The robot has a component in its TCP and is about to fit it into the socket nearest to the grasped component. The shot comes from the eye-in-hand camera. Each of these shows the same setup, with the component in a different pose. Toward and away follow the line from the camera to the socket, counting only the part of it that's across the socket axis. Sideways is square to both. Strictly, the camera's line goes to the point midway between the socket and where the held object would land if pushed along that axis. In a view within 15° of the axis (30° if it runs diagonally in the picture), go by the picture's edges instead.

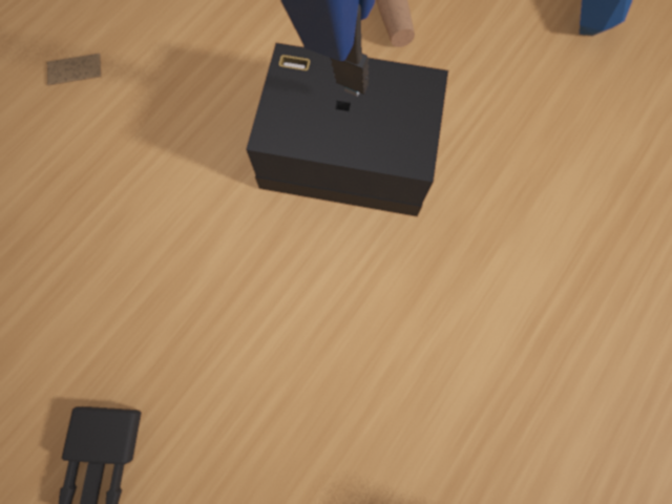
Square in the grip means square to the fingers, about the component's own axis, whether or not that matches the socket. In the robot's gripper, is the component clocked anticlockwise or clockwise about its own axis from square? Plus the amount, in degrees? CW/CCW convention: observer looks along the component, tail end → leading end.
1 degree anticlockwise
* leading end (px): (353, 89)
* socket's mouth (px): (342, 105)
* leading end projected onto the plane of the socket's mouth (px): (351, 107)
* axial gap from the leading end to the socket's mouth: 12.4 mm

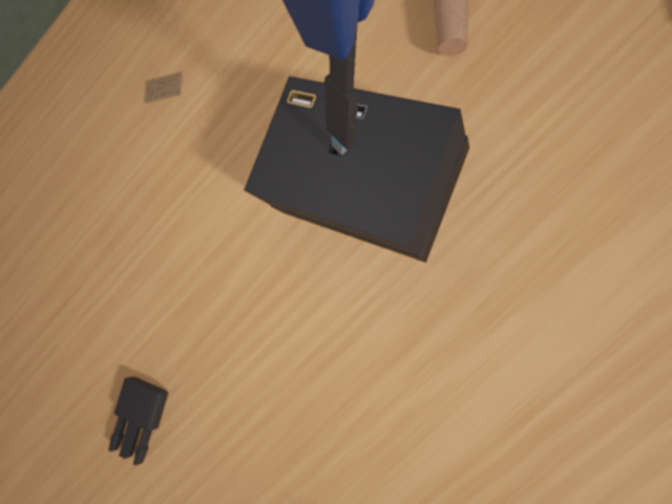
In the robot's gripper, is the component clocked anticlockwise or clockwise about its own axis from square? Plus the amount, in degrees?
24 degrees clockwise
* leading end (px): (340, 147)
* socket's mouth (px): (336, 149)
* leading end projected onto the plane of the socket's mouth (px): (344, 152)
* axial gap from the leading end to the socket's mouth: 5.1 mm
